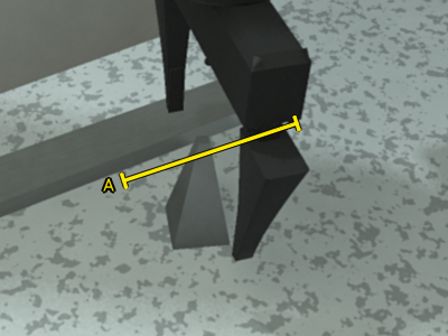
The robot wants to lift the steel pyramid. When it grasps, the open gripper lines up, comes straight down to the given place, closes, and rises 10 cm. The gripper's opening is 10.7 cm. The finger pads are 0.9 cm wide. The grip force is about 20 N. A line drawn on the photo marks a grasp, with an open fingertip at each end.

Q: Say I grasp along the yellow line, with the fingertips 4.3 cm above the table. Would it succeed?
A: No.
